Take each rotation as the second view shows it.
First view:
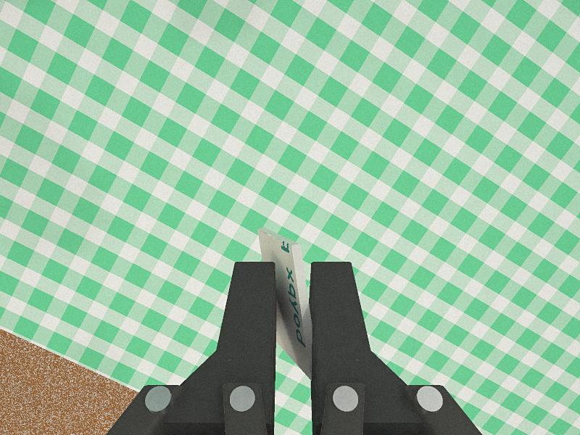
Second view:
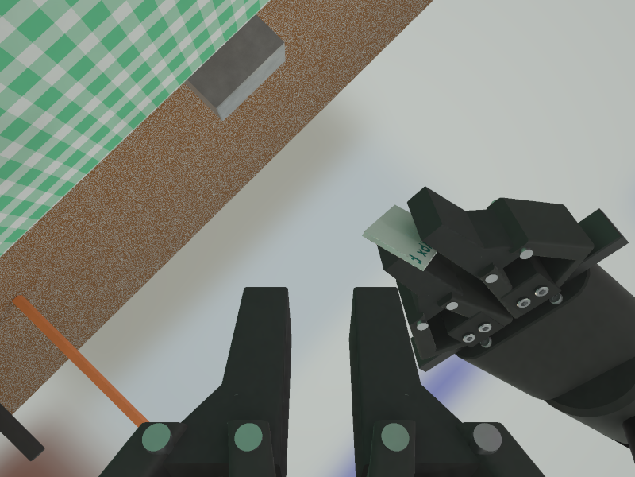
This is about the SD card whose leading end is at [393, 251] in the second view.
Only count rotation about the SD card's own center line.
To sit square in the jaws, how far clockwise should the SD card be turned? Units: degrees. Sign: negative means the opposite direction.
22
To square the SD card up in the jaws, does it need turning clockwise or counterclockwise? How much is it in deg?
22° clockwise
